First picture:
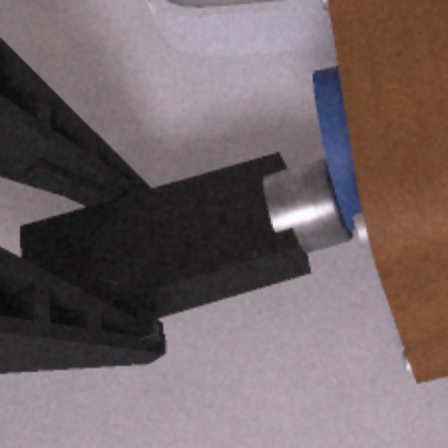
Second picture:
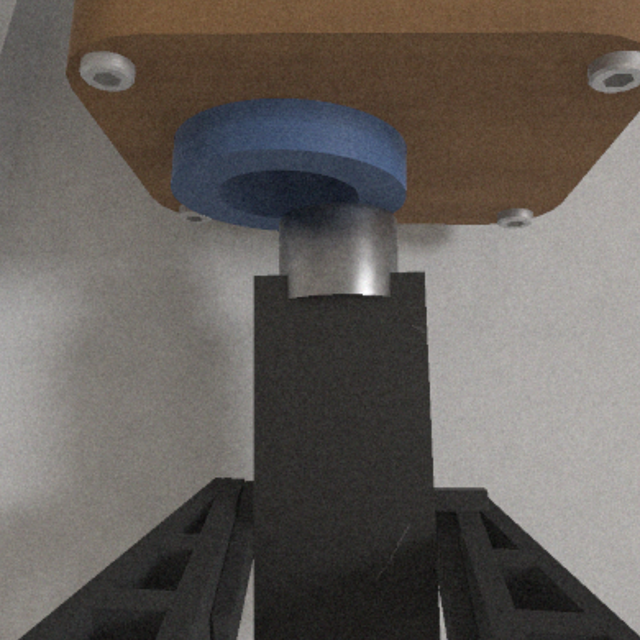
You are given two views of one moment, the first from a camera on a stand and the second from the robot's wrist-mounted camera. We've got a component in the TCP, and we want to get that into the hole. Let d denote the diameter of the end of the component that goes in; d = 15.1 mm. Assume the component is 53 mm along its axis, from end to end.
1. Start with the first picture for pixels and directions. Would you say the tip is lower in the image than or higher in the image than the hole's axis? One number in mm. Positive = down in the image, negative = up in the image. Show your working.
Tip at (340, 198), hole at (333, 151)
Gap along the axis ≈ 0.7 mm
Pushed straight in, it lands at (344, 198)
Its miss has a component of 47.6 px down in the image
Scale that way ≈ 5.77 px/mm
Offset = 47.6 / 5.77 = 8.2 mm
=> +8.2
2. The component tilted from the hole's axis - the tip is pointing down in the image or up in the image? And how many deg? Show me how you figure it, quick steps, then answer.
Tip at (340, 198)
30 mm back along its center line: (170, 248)
If it were straight, that would be at (165, 236)
The difference has a component of 12.8 px down in the image
At about 5.84 px/mm, that's 12.8 / 5.84 = 2.2 mm
Its back end leans asin(2.2 / 30) = 4° that way, so its tip points up in the image
=> up, 4 degrees
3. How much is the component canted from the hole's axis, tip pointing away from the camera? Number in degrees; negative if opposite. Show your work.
Tip at (340, 198)
30 mm back along its center line: (170, 248)
If it were straight, that would be at (165, 236)
The difference has a component of 0.8 px away from the camera
At about 1.37 px/mm, that's 0.8 / 1.37 = 0.6 mm
Its back end leans asin(0.6 / 30) = 1° that way, so its tip points toward the camera
=> -1
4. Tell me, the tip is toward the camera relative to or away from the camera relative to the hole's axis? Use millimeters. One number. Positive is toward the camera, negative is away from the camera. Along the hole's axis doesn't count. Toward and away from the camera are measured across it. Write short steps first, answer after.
The first picture: tip at (340, 198), hole at (333, 151)
The second picture: tip at (337, 218), hole at (288, 196)
Let g be the gap along the axis, d the offset away from the first picture's camera, and s the offset downward in the first picture
s ≈ 8.3 mm
In the first picture it looks 0.6 mm out along the axis: 1.0 g - 0.09 d = 0.6
In the second picture it looks 6.4 mm across the axis (right is positive): -0.53 d + 0.85 s = 6.4
Solving: g = 0.7 mm, d = 1.2 mm
=> -1.2
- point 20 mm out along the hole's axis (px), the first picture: (216, 176)
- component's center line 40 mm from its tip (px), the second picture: (344, 543)
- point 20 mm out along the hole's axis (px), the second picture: (281, 360)
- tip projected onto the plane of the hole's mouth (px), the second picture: (337, 213)
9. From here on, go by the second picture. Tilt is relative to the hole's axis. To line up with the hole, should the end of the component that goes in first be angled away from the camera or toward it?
away
